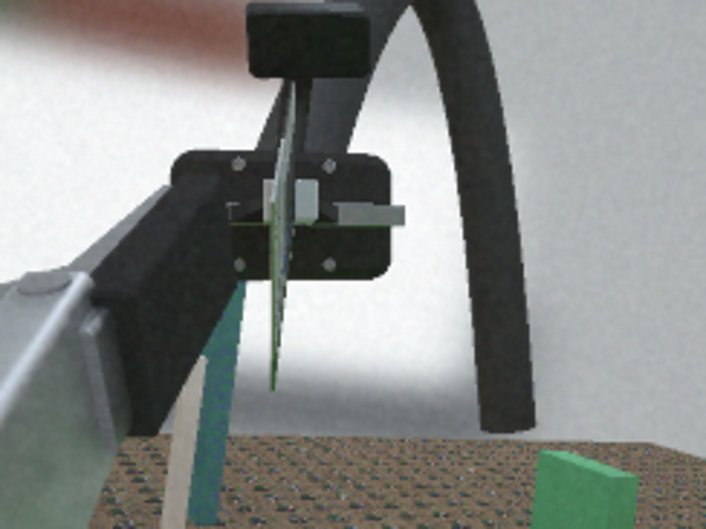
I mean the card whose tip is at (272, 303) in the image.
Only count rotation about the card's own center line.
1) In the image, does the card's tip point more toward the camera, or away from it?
toward
